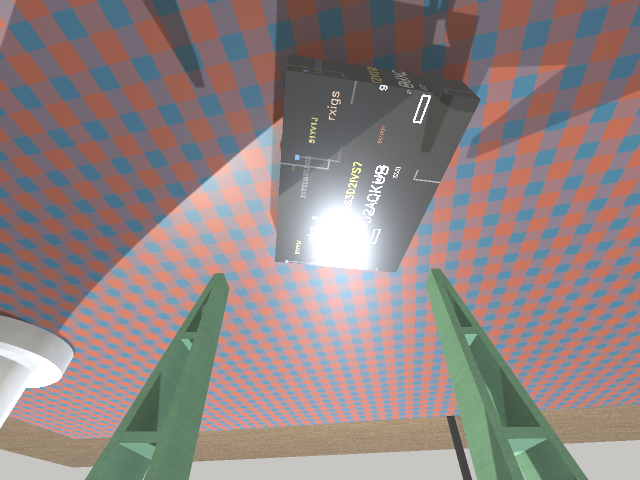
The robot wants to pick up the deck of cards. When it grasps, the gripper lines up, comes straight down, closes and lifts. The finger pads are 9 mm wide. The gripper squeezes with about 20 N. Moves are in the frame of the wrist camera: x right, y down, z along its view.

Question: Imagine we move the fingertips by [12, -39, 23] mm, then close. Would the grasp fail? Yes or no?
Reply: No
